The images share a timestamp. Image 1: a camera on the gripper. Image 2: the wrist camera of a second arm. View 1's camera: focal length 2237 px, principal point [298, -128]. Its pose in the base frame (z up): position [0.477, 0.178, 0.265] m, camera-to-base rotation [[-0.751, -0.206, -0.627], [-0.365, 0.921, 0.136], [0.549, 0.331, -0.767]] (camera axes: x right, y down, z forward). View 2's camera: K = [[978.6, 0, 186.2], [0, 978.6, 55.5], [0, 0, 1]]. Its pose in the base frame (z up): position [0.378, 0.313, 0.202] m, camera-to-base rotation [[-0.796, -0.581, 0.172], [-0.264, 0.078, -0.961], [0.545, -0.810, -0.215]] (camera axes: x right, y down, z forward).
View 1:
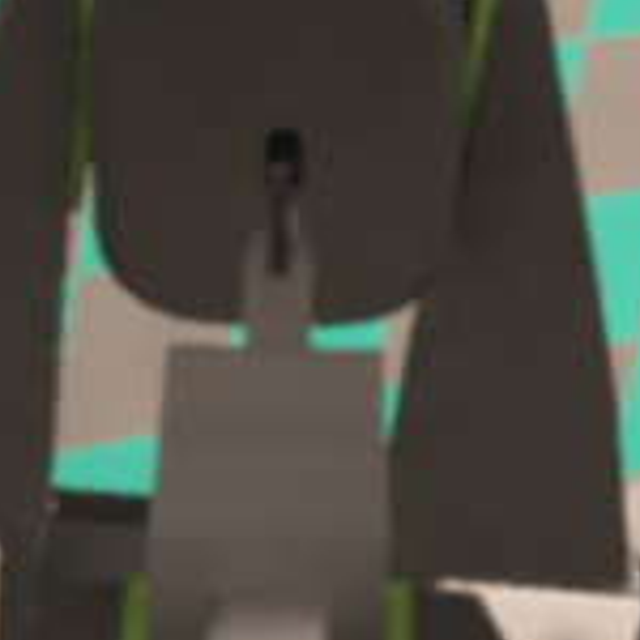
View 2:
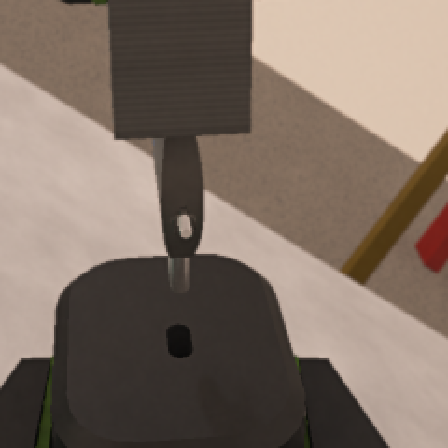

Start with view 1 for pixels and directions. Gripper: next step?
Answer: It's lined up and straight, so guide it straight in.
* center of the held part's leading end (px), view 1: [281, 229]
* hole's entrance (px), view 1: [284, 161]
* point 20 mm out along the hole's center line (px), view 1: [277, 353]
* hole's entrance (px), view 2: [179, 340]
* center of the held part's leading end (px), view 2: [178, 279]
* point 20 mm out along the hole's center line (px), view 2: [177, 174]
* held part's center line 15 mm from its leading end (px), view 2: [176, 149]
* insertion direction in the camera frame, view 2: [0.01, 0.92, 0.39]
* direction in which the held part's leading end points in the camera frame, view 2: [0.01, 0.92, 0.39]
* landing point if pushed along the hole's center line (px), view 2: [179, 340]
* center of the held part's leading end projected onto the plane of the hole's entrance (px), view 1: [284, 161]
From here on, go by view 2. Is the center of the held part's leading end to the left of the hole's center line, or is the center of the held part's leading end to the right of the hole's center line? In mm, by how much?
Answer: 0.0 mm
